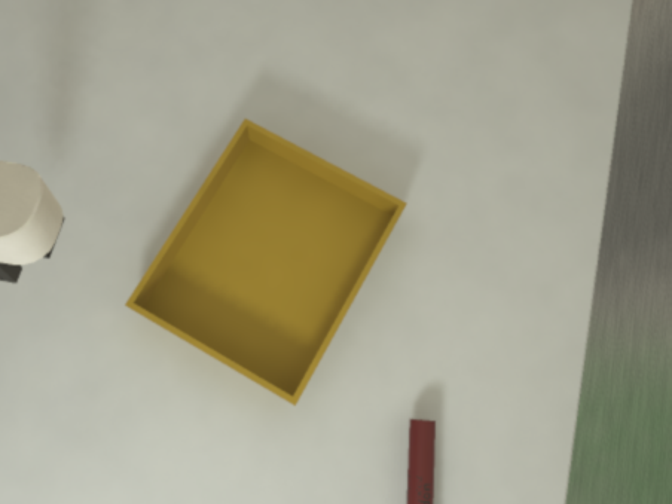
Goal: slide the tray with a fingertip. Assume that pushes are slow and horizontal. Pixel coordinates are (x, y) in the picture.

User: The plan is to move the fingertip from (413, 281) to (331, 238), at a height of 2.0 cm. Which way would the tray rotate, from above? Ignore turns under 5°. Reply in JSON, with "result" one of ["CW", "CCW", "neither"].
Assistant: {"result": "CCW"}
